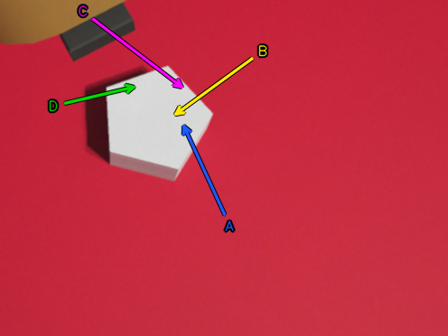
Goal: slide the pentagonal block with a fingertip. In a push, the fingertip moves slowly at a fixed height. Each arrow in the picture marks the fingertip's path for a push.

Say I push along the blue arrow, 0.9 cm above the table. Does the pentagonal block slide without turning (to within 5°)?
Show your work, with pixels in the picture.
The push goes from [224, 214] to [183, 126].
In the picture, it goes mostly up.
The center of mass is at [153, 124].
The push's line passes right of the center of mass.
Pushing up, right of the center of mass, turns it counterclockwise.
Answer: No.
